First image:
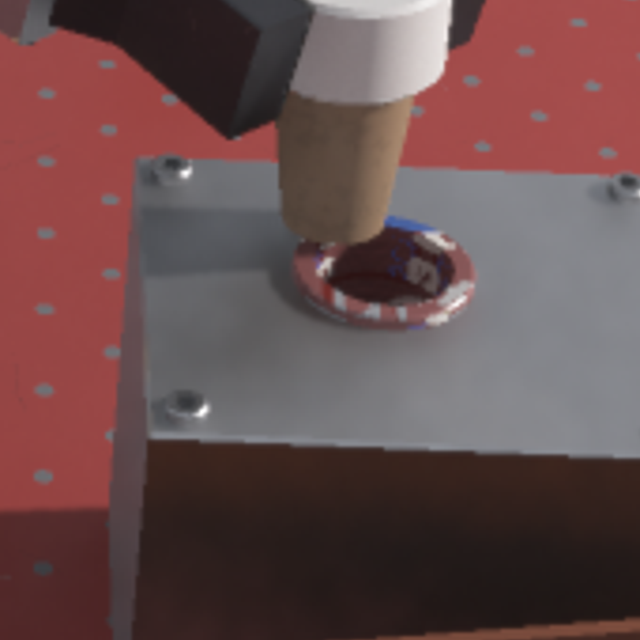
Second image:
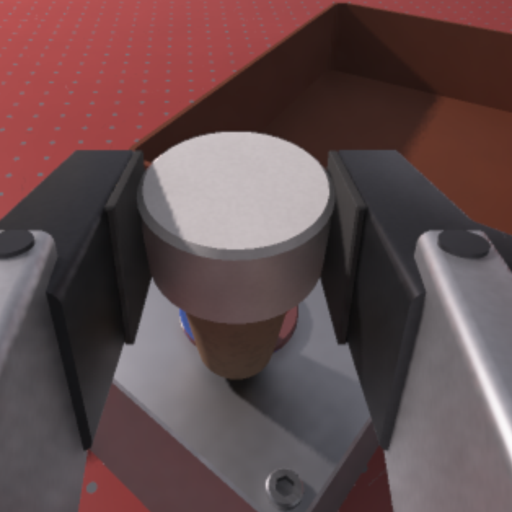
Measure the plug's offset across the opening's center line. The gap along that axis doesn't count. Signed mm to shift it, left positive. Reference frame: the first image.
-8.7 mm
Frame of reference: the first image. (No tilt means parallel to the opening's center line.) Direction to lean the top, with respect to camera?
Toward the camera.
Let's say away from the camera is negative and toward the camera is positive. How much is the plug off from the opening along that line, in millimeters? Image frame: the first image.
-8.9 mm
